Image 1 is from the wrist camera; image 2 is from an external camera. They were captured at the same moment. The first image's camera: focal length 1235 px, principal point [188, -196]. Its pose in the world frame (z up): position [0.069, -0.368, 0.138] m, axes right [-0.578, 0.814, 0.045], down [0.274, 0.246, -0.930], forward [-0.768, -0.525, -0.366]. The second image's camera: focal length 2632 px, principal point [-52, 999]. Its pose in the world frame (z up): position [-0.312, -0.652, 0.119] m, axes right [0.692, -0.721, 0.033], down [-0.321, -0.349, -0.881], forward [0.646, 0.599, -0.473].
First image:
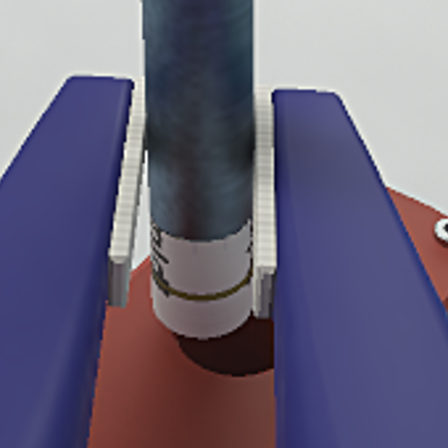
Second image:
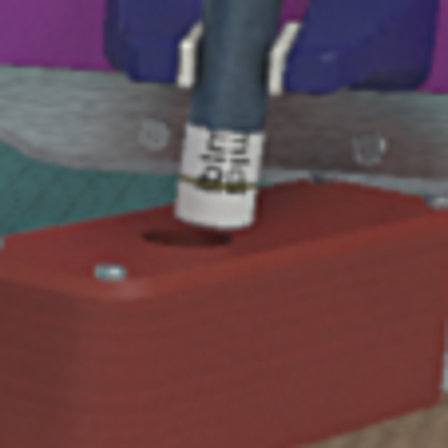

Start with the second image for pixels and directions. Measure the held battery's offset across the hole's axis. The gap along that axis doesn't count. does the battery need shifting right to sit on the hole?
no
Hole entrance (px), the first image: [234, 326]
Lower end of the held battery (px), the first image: [202, 301]
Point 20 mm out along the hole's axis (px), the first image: [246, 168]
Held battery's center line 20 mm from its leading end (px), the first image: [200, 143]
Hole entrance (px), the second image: [186, 237]
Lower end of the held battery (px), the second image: [212, 219]
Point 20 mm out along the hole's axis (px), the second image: [197, 87]
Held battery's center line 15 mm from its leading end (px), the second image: [228, 107]
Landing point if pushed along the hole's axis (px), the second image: [211, 239]
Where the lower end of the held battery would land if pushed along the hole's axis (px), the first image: [201, 322]

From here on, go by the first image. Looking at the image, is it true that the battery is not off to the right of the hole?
Yes
